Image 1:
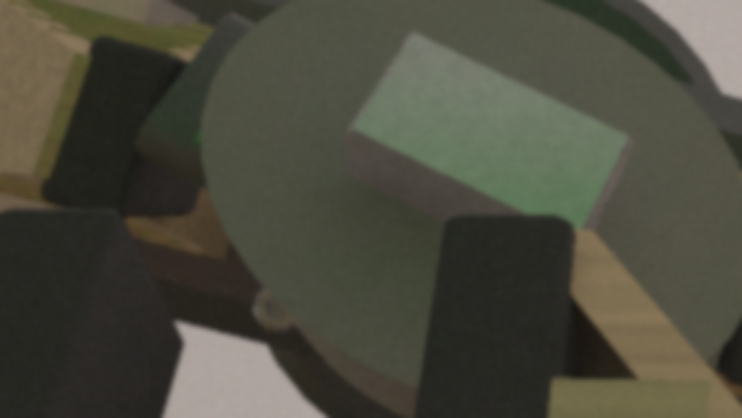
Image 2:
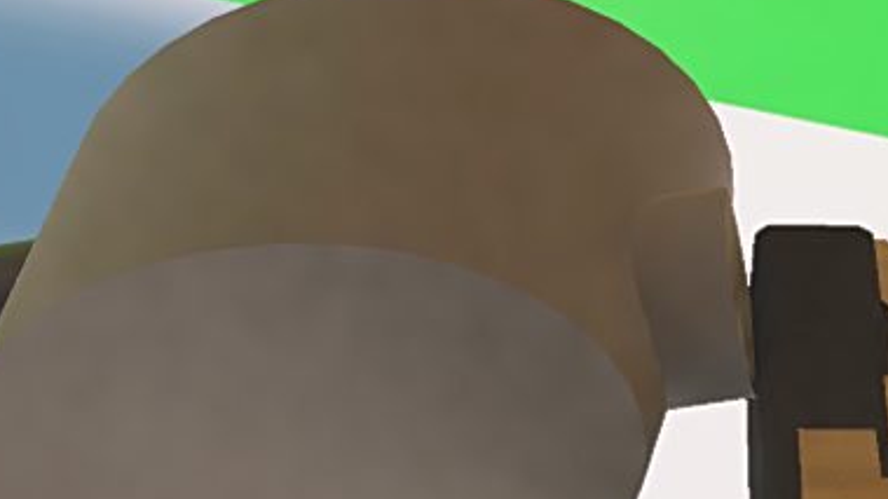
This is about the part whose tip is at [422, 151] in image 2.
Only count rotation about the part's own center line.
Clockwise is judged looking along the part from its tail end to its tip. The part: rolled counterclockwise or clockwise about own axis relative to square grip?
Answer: counterclockwise
